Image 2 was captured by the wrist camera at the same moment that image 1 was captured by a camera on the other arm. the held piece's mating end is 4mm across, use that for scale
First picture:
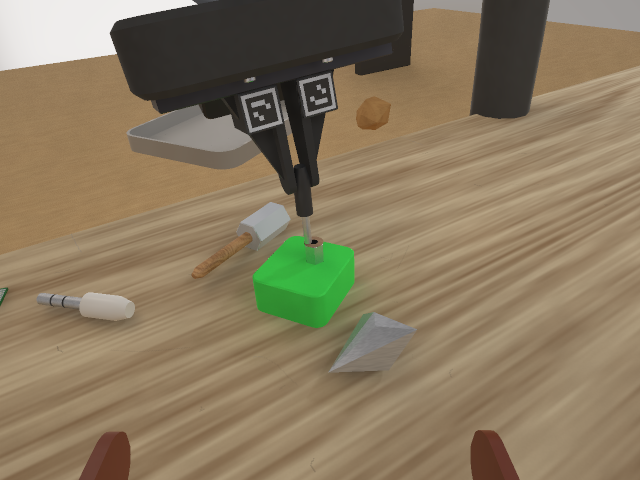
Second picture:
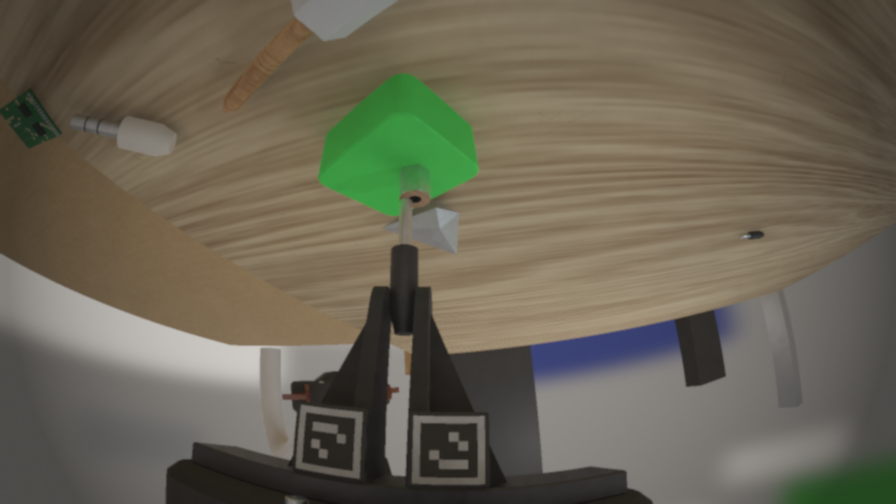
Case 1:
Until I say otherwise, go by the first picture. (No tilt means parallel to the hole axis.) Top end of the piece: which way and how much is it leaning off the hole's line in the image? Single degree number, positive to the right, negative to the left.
-2°

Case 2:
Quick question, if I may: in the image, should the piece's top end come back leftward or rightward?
It should come back 2° rightward.

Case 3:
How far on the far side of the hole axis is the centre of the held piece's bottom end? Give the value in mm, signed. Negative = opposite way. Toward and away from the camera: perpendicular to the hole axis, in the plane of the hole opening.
-0.9

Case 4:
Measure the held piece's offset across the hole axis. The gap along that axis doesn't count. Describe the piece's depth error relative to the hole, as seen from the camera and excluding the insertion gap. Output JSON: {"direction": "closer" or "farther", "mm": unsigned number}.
{"direction": "closer", "mm": 0.9}

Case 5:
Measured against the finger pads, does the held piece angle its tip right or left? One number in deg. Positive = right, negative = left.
-3
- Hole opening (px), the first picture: x=313, y=241
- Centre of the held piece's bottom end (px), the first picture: x=308, y=242
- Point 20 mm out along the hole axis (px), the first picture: x=311, y=208
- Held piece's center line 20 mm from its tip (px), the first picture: x=304, y=209
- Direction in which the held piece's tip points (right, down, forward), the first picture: [0.08, 0.83, 0.55]
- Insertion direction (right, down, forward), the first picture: [0.04, 0.84, 0.55]
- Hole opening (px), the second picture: x=414, y=199
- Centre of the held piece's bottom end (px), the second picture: x=405, y=200
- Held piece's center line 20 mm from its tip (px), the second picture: x=404, y=256
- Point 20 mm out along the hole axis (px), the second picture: x=416, y=255
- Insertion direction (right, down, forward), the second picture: [-0.08, -0.92, 0.38]
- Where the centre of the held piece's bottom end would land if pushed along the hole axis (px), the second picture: x=405, y=199
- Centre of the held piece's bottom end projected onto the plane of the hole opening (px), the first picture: x=308, y=243

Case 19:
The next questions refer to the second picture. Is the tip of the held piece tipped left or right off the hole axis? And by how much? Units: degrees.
2° right

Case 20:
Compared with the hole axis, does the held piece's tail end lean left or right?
Left
